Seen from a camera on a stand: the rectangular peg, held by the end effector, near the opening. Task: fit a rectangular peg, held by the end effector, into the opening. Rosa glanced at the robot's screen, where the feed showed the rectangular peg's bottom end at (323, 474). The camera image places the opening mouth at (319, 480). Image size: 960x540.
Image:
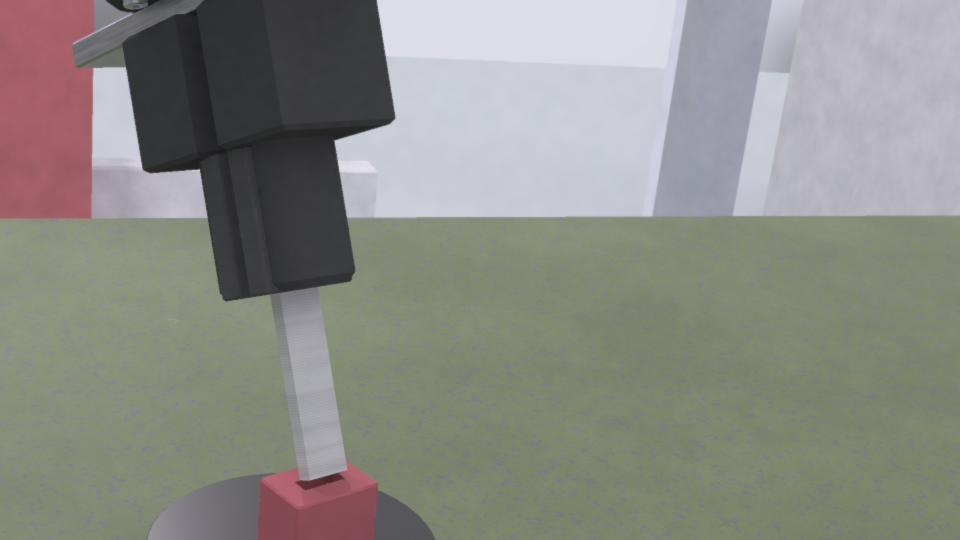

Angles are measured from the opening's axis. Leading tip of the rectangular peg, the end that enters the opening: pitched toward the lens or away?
Toward the lens
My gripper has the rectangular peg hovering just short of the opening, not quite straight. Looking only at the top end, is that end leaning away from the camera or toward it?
Away from the camera.
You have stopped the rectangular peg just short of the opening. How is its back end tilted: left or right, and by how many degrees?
Left, 14°
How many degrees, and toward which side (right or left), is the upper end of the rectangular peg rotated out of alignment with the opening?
14° to the left
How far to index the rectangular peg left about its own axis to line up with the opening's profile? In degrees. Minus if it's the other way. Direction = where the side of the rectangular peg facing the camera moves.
+2
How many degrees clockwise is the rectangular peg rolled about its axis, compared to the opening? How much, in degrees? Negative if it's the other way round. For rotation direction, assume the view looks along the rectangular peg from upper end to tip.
-2
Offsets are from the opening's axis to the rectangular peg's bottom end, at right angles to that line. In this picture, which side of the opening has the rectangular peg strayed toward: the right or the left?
It has strayed toward the right.
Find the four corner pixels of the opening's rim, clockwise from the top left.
(294, 482), (334, 470), (345, 478), (305, 490)
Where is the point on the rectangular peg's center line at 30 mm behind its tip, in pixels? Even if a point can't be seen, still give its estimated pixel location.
(300, 331)
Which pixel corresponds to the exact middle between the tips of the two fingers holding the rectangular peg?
(288, 291)
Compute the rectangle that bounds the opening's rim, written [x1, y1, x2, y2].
[294, 470, 345, 490]
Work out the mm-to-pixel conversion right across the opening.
4.9
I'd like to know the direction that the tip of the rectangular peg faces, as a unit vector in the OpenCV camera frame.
[0.16, 0.99, 0.01]
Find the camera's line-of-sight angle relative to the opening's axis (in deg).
61°
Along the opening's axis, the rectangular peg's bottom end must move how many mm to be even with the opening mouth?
1 mm
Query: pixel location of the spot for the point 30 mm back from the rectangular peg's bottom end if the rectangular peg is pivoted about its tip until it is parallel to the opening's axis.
(334, 341)
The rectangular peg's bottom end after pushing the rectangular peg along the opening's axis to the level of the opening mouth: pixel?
(323, 479)
